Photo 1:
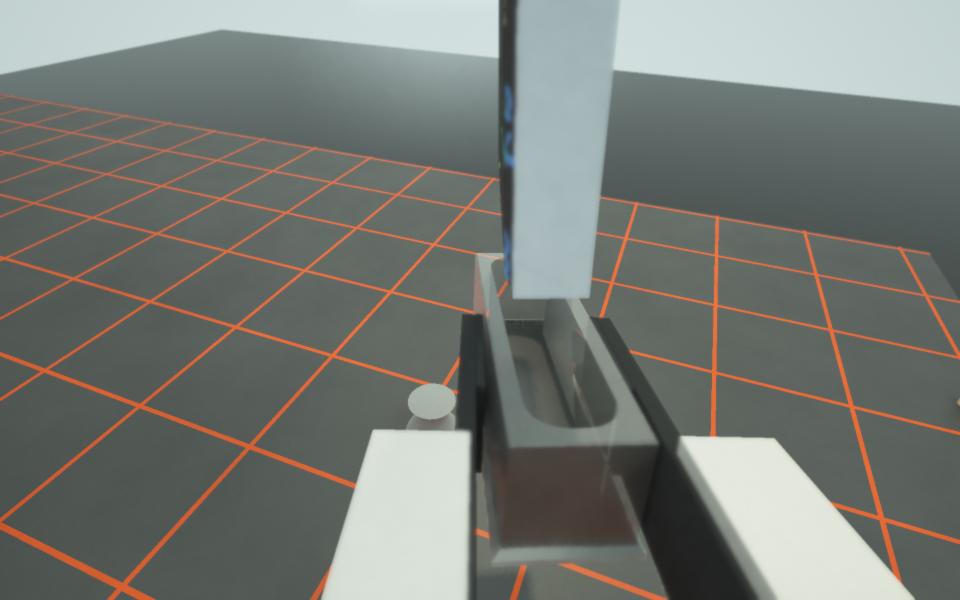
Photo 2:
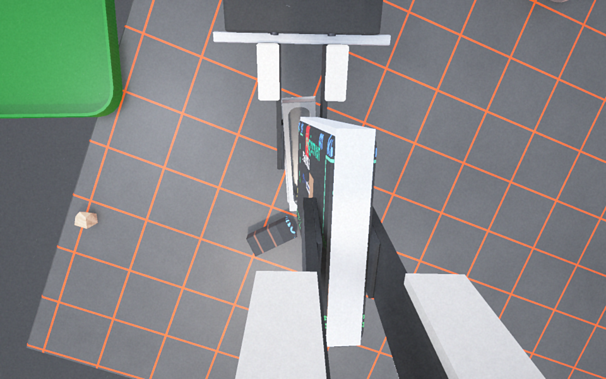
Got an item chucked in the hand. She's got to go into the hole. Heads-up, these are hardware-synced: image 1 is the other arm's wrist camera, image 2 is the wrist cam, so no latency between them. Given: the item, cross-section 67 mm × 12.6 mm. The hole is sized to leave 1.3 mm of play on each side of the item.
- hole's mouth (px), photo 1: [539, 318]
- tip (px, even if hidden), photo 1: [533, 208]
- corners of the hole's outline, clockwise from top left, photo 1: [488, 257], [545, 257], [629, 427], [529, 428]
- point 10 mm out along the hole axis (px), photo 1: [543, 274]
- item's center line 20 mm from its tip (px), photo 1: [537, 101]
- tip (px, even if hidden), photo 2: [307, 172]
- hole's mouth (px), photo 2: [301, 159]
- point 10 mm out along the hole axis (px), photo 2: [302, 162]
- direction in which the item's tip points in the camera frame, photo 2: [-0.09, -0.22, 0.97]
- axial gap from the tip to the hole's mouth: 22.8 mm
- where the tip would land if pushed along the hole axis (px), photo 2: [306, 162]
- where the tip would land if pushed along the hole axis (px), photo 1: [524, 312]

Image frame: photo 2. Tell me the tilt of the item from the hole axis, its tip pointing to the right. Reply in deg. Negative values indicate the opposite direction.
-3

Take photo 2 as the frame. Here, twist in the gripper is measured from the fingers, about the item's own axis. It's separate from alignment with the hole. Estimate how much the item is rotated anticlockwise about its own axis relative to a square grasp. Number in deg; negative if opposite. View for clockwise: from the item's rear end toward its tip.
0

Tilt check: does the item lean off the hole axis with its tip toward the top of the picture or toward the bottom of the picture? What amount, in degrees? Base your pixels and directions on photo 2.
6° down

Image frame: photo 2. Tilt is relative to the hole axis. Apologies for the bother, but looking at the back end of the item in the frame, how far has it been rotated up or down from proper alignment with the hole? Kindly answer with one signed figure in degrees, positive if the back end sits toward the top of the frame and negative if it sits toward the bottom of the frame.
+6°

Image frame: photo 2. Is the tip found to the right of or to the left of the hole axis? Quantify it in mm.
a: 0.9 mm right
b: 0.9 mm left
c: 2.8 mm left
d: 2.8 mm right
d

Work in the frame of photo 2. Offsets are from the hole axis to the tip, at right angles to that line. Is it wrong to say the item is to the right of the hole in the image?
No

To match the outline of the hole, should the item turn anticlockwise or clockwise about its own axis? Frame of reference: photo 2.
anticlockwise

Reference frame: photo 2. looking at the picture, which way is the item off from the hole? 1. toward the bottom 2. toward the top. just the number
1

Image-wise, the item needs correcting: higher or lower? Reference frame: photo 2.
Higher

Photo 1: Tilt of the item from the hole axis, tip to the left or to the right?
right

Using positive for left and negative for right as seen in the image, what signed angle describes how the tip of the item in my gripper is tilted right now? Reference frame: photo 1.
-2°
